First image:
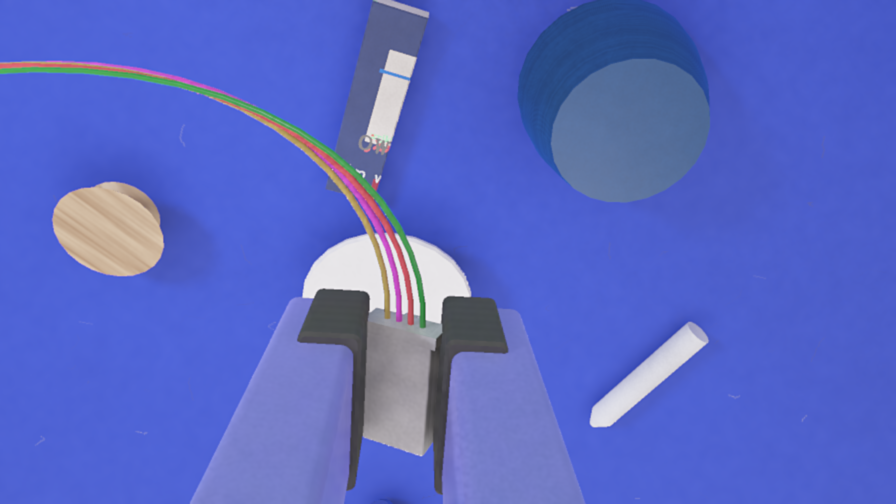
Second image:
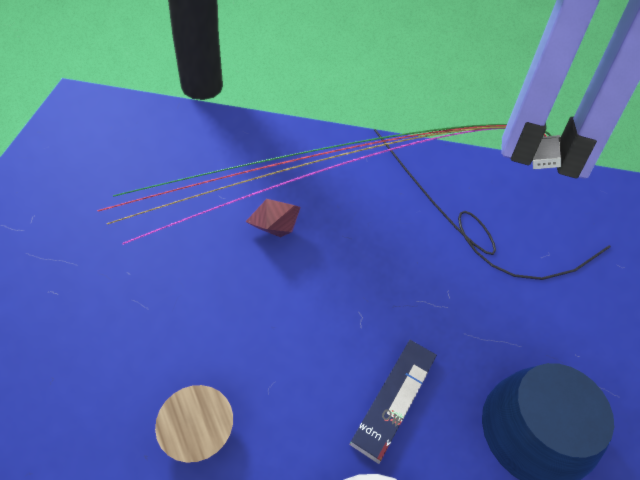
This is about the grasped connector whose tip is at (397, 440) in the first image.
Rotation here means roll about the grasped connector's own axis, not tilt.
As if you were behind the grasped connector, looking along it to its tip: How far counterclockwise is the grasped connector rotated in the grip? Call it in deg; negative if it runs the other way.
-23.8

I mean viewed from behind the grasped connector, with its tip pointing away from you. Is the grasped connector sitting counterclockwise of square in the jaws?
No

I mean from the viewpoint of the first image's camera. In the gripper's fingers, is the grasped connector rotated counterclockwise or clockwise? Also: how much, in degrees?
23.8 degrees clockwise

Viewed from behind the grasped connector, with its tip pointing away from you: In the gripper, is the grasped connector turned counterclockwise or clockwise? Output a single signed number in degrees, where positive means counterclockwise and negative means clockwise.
-23.8
